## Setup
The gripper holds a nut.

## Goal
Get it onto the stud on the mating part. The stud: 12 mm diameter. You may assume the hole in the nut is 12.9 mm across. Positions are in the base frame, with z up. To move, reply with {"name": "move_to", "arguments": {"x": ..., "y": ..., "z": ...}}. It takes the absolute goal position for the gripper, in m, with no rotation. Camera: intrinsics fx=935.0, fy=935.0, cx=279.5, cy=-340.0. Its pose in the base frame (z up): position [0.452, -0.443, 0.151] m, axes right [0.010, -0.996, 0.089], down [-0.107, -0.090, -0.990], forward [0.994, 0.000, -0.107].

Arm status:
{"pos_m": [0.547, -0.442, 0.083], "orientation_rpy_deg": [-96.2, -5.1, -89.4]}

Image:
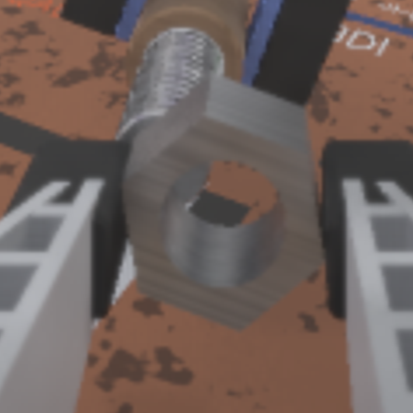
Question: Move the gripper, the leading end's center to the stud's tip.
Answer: {"name": "move_to", "arguments": {"x": 0.548, "y": -0.434, "z": 0.083}}
